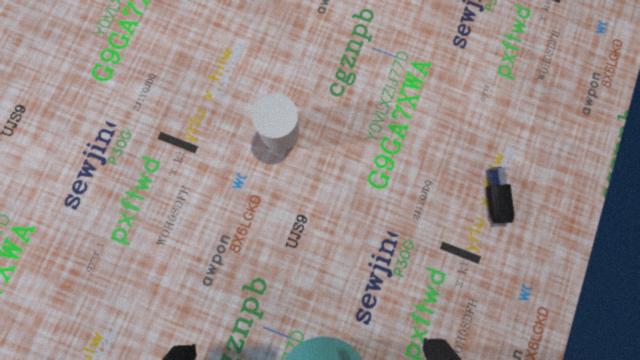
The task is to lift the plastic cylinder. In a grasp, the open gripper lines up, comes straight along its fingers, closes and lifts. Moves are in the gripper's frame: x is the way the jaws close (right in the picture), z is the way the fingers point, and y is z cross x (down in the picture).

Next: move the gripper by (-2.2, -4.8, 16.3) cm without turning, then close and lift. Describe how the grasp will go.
It's held firmly, and lifts cleanly.

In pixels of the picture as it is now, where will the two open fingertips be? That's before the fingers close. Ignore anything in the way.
(233, 125) and (327, 125)
